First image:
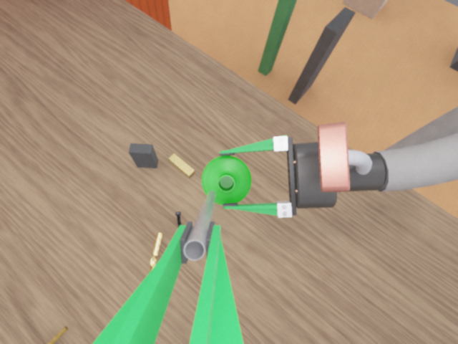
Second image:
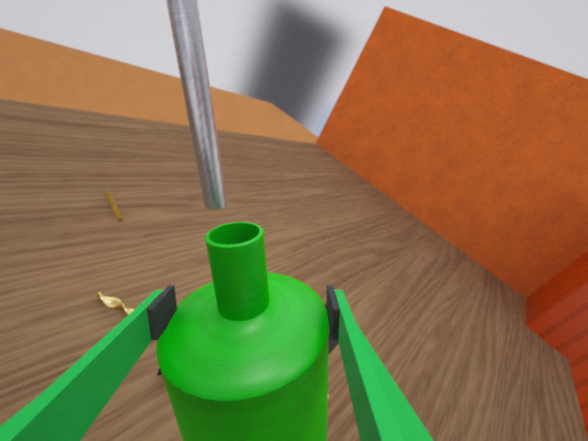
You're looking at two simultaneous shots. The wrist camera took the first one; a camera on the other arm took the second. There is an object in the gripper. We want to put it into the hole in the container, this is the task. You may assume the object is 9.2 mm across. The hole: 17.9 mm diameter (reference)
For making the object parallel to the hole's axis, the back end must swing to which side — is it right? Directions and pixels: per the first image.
No
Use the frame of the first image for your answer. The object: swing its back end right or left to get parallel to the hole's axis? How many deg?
Left, 1.6°
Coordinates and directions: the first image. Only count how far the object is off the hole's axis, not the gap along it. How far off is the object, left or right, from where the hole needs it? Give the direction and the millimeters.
16 mm left
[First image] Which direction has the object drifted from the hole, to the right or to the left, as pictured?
It has drifted to the left.
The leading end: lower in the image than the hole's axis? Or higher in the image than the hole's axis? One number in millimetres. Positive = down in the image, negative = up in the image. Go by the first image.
11
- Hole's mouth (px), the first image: [226, 183]
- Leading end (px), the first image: [211, 194]
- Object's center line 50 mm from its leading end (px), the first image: [209, 202]
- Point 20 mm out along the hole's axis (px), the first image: [226, 185]
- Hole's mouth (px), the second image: [234, 232]
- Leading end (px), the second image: [216, 205]
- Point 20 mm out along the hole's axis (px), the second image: [227, 177]
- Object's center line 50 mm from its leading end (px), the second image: [192, 65]
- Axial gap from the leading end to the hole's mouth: 5 mm
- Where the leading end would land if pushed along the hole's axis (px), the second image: [217, 215]
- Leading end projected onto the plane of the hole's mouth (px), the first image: [212, 193]
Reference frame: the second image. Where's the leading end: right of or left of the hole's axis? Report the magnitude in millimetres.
Left, 5 mm
